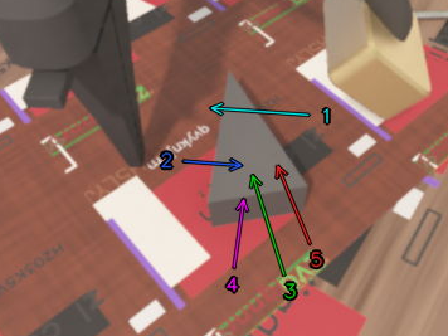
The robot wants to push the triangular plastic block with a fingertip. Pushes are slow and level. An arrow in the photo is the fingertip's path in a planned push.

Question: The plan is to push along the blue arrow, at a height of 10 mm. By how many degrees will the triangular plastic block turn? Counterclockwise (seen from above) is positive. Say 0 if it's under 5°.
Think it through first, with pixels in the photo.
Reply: The push goes from (183, 161) to (240, 165).
In the photo, it goes mostly right.
The center of mass is at (247, 162).
The push's line passes through the center of mass.
Pushing right, through the center of mass, slides it with almost no turn.
Answer: 0
